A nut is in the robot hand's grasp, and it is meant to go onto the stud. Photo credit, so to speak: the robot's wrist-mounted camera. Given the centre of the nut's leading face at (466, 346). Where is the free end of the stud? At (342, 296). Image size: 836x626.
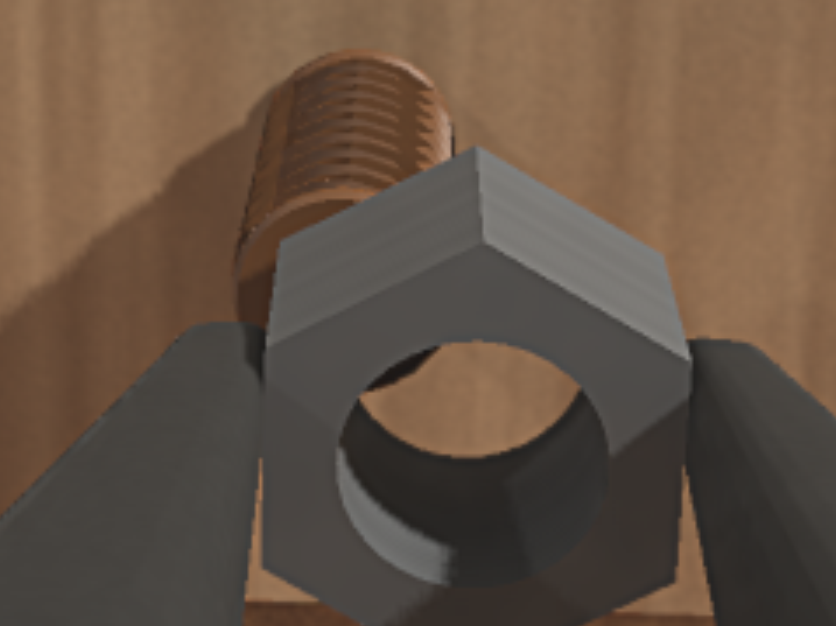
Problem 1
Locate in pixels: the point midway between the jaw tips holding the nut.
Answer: (471, 366)

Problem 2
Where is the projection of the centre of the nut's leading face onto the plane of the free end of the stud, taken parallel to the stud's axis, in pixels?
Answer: (466, 328)

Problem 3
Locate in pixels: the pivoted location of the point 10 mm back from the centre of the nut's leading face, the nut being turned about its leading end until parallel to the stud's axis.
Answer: (468, 464)

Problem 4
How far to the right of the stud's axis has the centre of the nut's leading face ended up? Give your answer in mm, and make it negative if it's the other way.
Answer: 6.5

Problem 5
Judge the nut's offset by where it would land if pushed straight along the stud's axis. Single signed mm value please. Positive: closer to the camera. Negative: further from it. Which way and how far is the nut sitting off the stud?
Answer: -1.4
